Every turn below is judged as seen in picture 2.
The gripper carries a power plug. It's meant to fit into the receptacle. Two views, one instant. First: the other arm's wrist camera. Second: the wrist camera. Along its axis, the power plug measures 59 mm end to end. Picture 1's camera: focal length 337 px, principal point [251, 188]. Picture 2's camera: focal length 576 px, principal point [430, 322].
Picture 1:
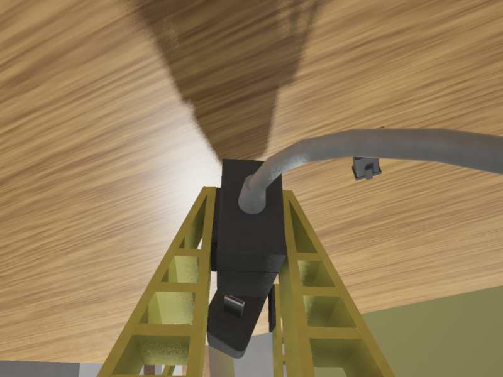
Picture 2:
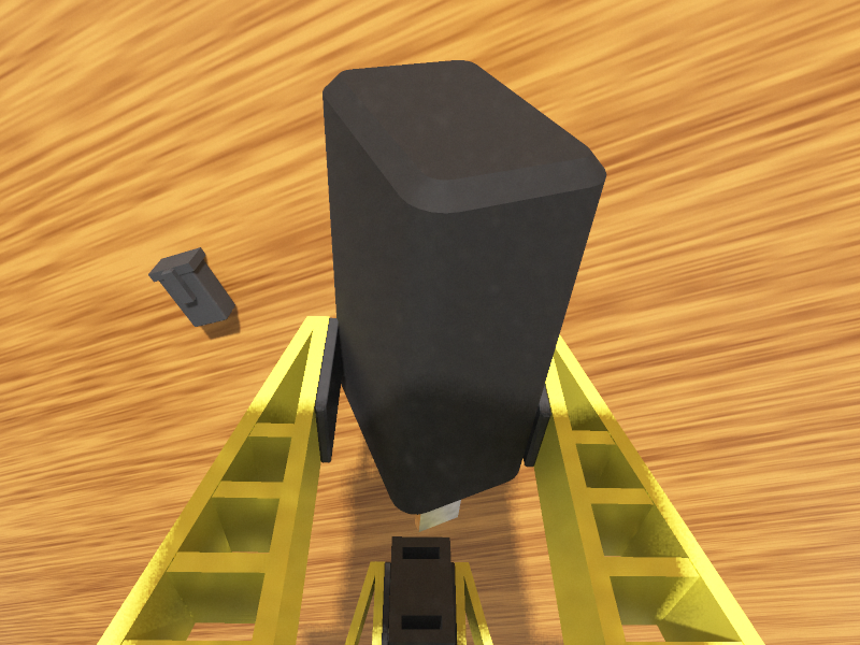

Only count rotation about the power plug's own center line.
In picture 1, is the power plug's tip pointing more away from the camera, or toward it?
toward
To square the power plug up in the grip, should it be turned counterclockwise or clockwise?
clockwise
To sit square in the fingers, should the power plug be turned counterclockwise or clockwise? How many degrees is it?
23° clockwise
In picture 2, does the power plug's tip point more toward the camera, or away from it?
away
